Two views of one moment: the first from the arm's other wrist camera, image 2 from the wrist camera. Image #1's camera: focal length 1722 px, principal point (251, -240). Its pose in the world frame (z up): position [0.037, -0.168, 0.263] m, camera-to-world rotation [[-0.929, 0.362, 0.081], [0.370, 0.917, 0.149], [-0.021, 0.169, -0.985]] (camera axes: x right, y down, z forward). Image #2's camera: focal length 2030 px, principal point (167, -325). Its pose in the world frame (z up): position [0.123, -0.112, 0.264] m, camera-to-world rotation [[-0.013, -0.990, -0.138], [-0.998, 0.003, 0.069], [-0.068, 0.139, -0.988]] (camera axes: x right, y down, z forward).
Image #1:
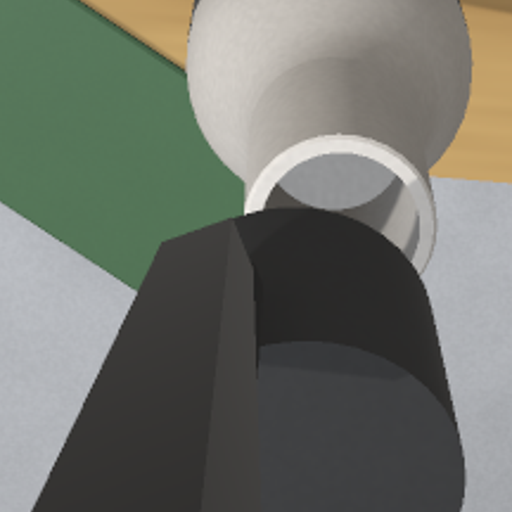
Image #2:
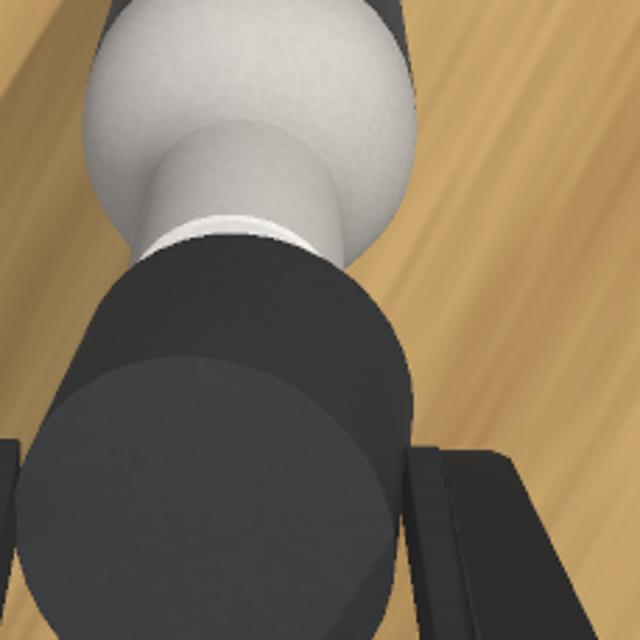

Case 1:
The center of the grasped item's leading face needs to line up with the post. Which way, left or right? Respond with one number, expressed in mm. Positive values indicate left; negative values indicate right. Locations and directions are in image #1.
-4.3

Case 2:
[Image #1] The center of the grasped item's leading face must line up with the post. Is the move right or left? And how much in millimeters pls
Right, 4.3 mm

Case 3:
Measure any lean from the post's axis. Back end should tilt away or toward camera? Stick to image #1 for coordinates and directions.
toward

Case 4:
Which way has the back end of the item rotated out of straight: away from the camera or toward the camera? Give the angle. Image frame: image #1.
Away from the camera, 6°

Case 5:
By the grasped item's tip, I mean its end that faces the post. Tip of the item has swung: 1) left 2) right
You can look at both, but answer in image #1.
1

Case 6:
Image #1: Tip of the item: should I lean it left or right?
Right.
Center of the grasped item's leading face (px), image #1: (290, 333)
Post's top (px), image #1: (340, 228)
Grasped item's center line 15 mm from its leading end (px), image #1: (300, 466)
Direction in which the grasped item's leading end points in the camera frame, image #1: [-0.02, -0.27, 0.96]
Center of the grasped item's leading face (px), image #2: (244, 392)
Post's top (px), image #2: (232, 324)
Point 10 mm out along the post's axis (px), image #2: (227, 392)
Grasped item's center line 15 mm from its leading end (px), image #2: (206, 521)
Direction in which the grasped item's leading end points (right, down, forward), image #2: [0.18, -0.14, 0.97]
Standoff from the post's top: 17.7 mm
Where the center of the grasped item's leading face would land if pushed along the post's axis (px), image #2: (251, 272)
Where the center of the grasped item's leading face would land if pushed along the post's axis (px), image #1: (289, 229)

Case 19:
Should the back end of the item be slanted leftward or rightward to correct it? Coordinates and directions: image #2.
It should be slanted rightward.
